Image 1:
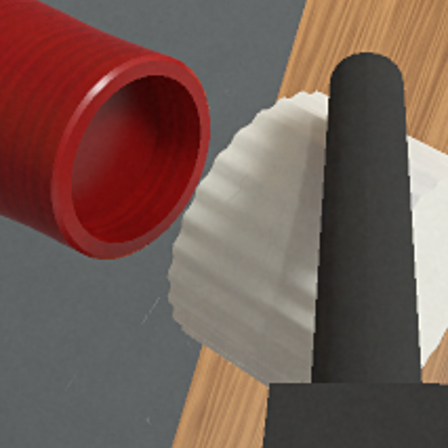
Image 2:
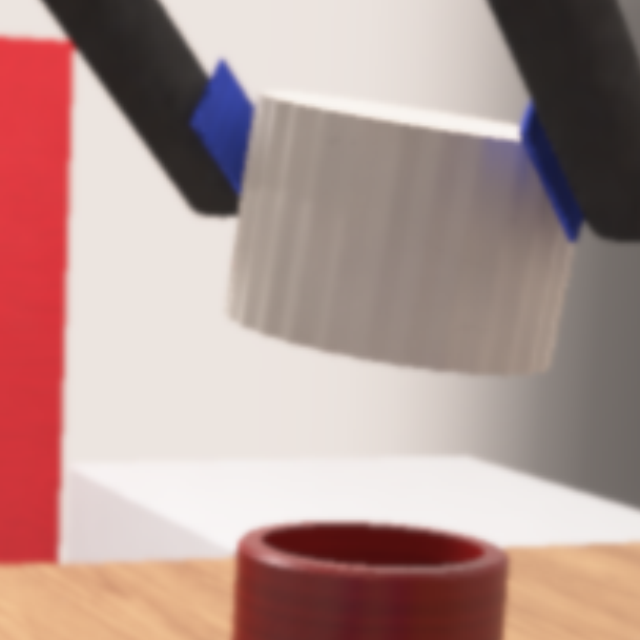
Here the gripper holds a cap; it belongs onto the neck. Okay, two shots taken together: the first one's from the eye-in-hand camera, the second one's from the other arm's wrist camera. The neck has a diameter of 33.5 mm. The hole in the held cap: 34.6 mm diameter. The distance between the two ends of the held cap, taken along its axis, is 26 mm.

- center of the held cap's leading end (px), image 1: (264, 216)
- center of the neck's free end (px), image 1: (139, 160)
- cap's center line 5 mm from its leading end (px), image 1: (291, 232)
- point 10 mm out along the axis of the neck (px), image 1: (187, 180)
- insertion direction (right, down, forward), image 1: [-0.81, -0.30, 0.50]
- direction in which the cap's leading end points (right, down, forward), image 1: [-0.80, -0.41, 0.44]
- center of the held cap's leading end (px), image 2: (386, 337)
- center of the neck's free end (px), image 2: (372, 544)
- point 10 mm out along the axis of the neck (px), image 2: (377, 463)
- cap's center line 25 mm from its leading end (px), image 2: (424, 123)
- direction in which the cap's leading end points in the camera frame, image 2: [-0.15, 0.94, 0.30]
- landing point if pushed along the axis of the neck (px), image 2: (372, 545)
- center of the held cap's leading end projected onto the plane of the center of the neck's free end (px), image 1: (138, 161)

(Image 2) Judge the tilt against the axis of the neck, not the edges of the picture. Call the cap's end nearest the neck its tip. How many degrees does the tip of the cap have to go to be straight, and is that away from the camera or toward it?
4°, toward the camera

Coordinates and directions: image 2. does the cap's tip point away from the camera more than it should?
yes

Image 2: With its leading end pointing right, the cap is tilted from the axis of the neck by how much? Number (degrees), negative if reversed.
-6

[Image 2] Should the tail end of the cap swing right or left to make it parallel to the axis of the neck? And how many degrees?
left, 6°
